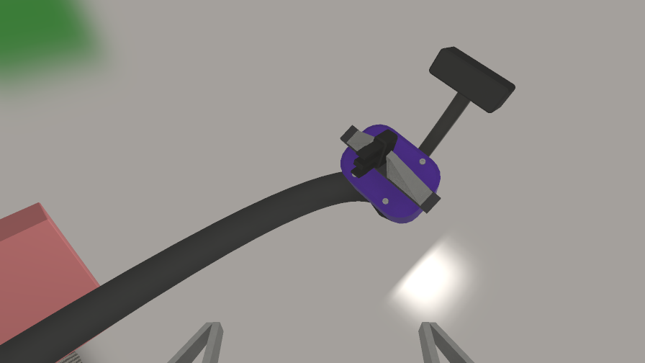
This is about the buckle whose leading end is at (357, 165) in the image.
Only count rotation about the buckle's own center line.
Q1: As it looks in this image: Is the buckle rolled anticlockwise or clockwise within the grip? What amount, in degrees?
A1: 7 degrees anticlockwise
